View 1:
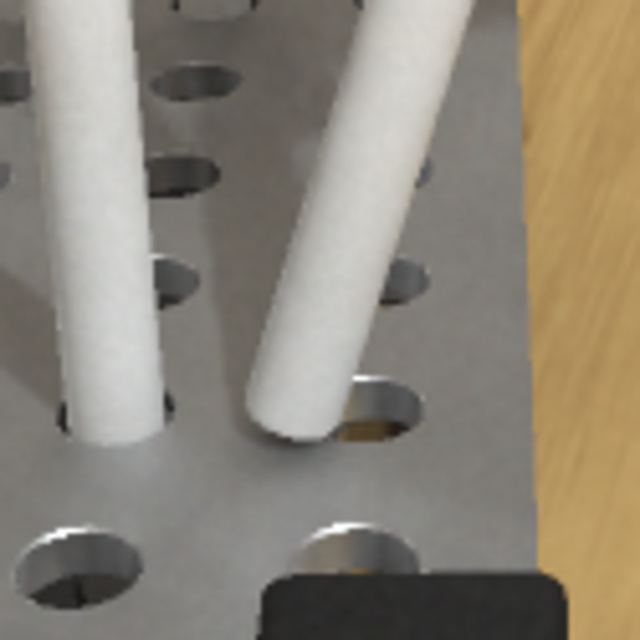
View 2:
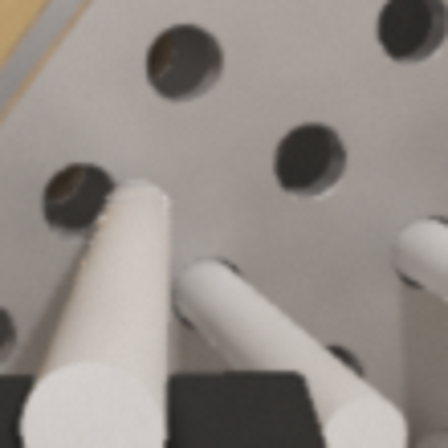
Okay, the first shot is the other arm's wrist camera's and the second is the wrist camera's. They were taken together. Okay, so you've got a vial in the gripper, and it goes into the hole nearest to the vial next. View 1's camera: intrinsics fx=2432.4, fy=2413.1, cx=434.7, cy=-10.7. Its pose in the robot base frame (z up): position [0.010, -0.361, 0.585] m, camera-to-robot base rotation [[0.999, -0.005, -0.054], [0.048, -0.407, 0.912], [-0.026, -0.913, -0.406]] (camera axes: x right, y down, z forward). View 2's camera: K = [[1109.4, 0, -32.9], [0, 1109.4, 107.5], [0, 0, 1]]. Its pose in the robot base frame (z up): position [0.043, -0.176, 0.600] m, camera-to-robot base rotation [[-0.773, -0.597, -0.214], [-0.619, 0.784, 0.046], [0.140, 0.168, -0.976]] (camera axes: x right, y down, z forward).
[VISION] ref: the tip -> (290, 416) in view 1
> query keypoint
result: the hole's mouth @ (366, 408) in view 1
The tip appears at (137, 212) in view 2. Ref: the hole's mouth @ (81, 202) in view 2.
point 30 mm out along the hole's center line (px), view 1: (353, 126)
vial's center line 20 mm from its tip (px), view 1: (349, 225)
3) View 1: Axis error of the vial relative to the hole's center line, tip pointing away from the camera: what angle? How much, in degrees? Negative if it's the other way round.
-6
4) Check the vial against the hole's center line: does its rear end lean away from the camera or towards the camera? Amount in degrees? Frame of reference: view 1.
6° away
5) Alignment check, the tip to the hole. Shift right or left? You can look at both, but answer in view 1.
right
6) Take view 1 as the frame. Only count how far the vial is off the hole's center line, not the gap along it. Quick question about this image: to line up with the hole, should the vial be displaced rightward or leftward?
It should be displaced rightward.
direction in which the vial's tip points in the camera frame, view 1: [-0.28, 0.92, 0.28]
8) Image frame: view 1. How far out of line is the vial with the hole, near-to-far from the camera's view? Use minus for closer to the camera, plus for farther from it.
-2.9 mm
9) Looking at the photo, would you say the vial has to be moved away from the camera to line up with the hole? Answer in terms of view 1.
Yes
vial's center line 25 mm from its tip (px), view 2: (129, 250)
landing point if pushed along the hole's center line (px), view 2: (134, 209)
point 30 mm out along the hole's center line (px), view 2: (145, 270)
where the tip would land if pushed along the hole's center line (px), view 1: (291, 430)
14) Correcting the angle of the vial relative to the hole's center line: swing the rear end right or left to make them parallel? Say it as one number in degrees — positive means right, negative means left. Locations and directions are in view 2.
19
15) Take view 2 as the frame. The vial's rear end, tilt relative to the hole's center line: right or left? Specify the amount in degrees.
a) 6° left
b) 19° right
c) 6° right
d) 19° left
d
